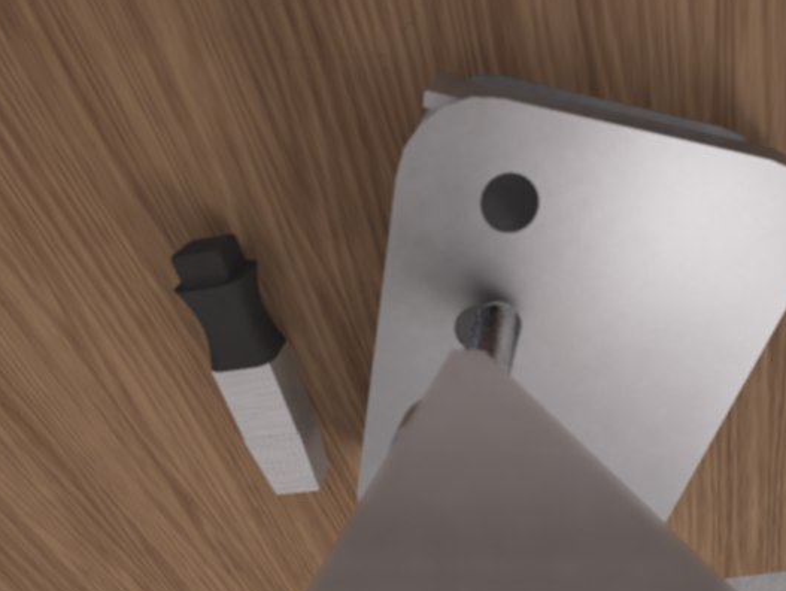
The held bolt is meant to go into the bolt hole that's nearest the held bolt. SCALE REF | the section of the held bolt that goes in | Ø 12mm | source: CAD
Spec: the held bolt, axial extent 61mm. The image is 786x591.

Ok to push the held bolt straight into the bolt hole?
Not yet. Tilt the held bolt's tail end 7 degrees right, pivoting on its tip. Move the held bolt 0.0047 m left and 0.0029 m to the far side. Then slide it straight in.
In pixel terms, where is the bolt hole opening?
(479, 328)
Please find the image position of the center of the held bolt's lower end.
(498, 323)
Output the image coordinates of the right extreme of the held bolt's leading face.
(521, 325)
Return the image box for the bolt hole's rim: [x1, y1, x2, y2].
[454, 304, 505, 351]
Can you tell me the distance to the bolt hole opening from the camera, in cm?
15.9 cm
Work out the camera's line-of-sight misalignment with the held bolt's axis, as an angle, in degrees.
26
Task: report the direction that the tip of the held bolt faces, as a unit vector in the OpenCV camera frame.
[0.19, -0.57, 0.80]
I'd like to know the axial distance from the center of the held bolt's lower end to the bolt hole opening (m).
0.0022
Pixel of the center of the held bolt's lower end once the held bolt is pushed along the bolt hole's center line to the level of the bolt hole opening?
(498, 319)
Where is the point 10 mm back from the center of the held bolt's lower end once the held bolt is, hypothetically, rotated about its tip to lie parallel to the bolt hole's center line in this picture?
(498, 342)
